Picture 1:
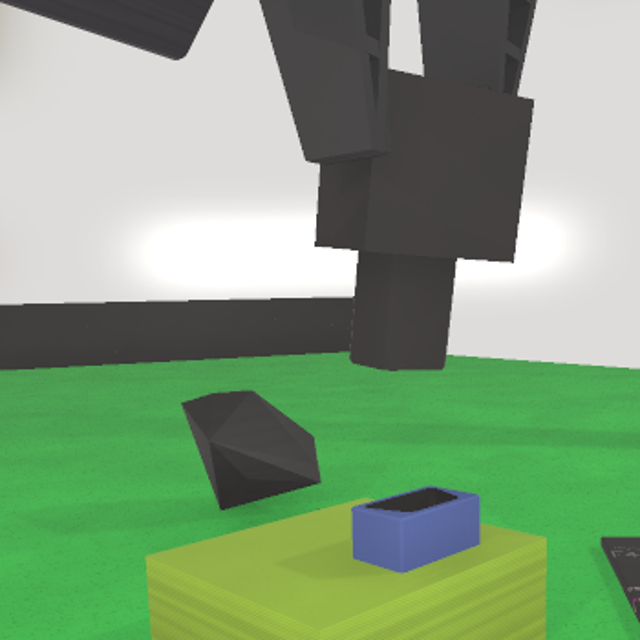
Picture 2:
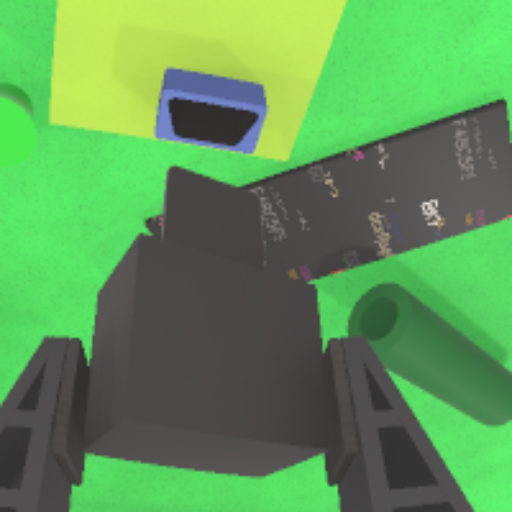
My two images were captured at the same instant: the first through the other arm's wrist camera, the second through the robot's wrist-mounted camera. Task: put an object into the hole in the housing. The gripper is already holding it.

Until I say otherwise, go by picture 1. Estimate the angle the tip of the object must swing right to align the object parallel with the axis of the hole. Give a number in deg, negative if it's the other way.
7
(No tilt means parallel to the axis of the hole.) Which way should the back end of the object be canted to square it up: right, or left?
It should be canted left.
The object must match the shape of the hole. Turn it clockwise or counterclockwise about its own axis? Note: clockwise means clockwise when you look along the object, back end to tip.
Counterclockwise
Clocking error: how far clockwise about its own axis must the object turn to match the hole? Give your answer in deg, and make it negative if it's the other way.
-15
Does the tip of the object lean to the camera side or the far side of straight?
It leans to the far side, by 5°.
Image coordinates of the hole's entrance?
[416, 500]
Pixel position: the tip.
[403, 366]
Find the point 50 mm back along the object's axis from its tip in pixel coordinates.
[426, 118]
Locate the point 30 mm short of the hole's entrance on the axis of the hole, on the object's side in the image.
[414, 363]
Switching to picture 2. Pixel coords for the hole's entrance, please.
[210, 123]
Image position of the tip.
[206, 194]
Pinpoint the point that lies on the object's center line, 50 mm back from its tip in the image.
[204, 425]
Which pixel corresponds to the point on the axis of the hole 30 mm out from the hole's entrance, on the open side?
[211, 203]
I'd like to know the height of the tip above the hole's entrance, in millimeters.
29 mm
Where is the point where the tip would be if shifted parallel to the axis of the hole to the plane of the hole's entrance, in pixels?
[206, 116]
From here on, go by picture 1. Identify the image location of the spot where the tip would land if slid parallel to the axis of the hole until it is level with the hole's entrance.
[406, 500]
